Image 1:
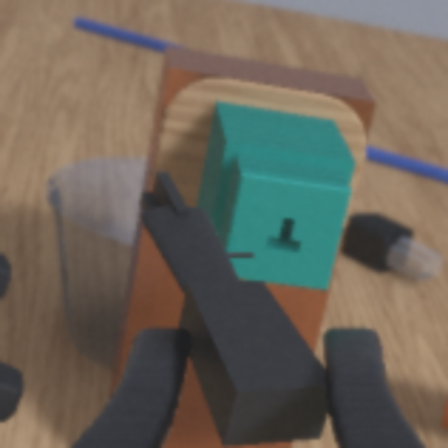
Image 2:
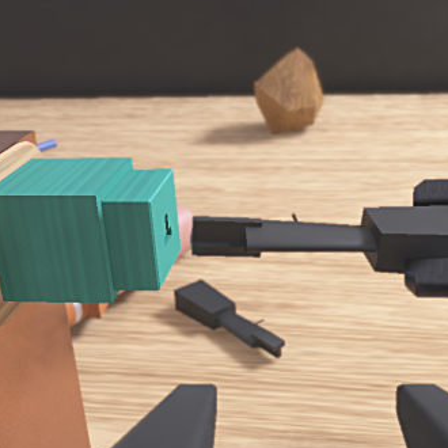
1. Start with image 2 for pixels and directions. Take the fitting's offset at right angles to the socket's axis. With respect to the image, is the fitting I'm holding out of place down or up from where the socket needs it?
down
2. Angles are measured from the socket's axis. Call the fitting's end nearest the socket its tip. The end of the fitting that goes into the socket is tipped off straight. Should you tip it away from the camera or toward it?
away
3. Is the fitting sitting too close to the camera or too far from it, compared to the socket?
Too close
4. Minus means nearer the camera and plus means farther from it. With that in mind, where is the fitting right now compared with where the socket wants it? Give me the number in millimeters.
-26.2 mm
